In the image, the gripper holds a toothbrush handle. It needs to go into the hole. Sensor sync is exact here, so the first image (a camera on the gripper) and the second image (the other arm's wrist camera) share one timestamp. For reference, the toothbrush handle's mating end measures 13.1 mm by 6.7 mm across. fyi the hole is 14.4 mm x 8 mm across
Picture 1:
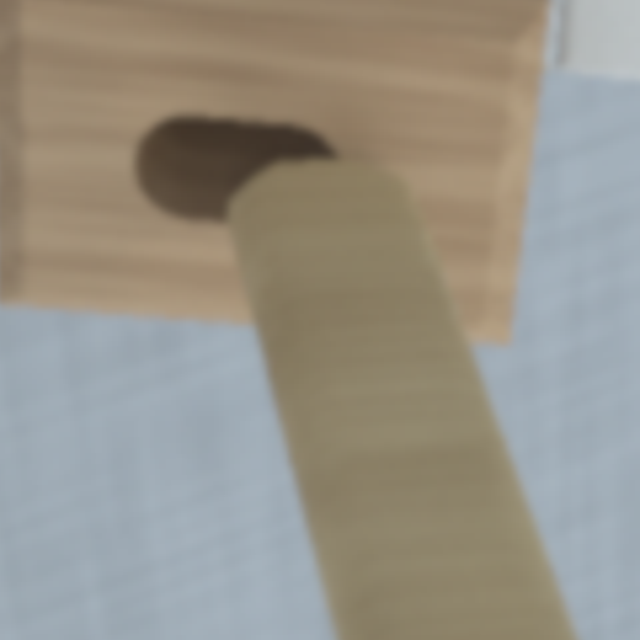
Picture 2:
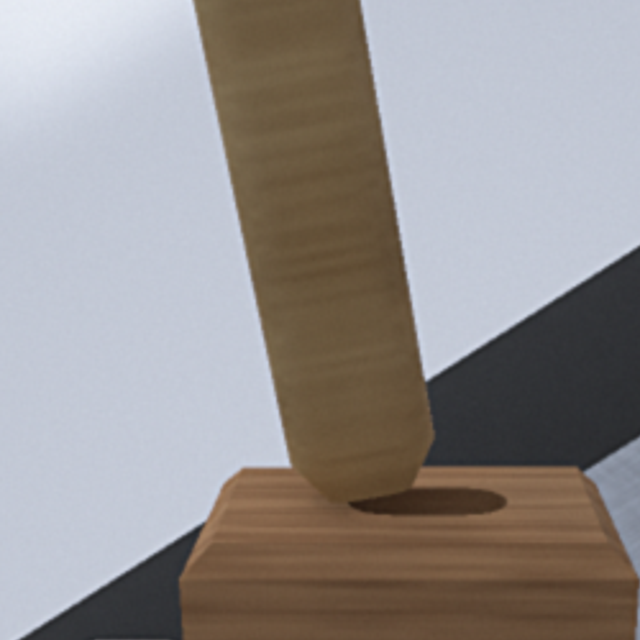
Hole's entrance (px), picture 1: (239, 172)
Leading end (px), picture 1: (314, 187)
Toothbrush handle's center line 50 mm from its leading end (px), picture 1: (450, 620)
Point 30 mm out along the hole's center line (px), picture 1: (220, 399)
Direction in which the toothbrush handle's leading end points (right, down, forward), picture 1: [-0.24, -0.65, 0.72]
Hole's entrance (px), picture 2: (427, 501)
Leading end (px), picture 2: (370, 491)
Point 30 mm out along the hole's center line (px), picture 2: (429, 153)
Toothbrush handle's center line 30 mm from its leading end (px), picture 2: (304, 148)
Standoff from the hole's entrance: 0.8 mm
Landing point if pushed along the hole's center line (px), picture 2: (370, 500)
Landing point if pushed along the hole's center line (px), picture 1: (314, 181)
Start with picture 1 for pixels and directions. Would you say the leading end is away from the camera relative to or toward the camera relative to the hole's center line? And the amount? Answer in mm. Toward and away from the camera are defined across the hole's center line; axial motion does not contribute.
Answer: Away, 0.2 mm
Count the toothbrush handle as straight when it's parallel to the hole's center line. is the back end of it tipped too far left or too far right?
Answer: right
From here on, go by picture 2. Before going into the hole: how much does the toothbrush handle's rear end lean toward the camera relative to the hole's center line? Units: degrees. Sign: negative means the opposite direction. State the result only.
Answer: -1
